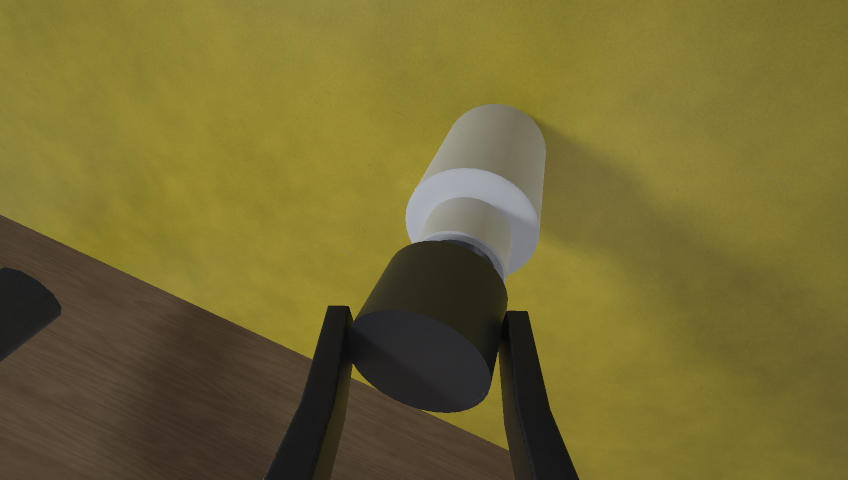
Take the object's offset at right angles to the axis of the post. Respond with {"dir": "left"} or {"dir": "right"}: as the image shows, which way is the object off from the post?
{"dir": "left"}
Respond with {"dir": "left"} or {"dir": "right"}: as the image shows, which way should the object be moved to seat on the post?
{"dir": "right"}
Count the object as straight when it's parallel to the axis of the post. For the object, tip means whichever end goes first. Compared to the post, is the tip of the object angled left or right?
Right.
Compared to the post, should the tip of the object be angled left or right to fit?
Left.
